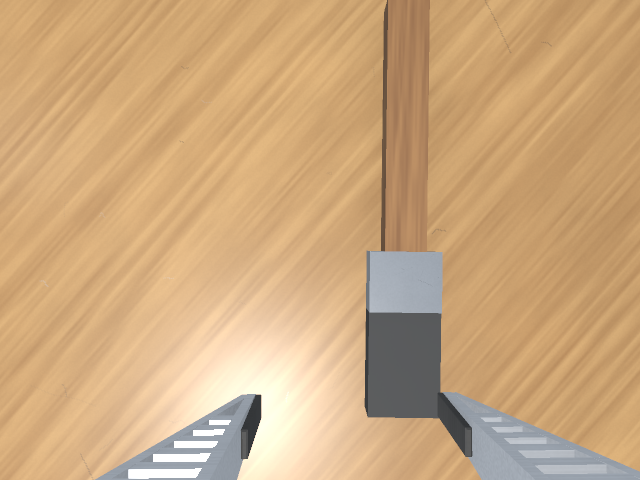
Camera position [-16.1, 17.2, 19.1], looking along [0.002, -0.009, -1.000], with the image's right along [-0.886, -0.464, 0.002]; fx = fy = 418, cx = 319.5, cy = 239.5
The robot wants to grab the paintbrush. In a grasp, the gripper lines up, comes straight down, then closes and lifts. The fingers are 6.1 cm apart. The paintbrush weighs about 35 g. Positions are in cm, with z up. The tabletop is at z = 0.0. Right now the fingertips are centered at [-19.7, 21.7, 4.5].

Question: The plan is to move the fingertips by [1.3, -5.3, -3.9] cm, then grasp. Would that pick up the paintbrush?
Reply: Yes

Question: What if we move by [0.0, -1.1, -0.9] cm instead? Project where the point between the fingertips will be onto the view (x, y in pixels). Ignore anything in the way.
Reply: [361, 369]

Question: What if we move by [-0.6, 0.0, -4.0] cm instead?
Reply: [355, 376]

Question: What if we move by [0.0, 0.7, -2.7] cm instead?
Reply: [336, 395]

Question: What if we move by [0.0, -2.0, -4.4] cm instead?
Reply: [362, 329]

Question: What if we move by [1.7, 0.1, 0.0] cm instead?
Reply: [306, 384]

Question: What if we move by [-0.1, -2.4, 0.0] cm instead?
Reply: [383, 344]
